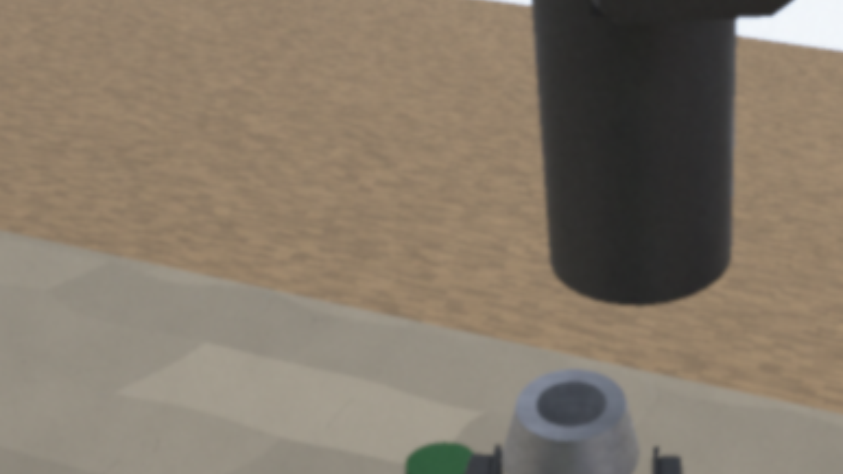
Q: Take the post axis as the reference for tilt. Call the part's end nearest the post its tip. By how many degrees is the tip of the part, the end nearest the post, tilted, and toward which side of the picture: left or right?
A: 3° to the right

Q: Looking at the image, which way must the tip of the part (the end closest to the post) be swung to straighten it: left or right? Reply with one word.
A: left

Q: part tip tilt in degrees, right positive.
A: 3

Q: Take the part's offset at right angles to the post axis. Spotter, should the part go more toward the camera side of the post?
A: Yes

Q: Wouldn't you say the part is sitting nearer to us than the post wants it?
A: No

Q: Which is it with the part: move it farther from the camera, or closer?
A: Move it closer to the camera, 8 mm.

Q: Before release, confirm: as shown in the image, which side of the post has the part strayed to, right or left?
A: Right
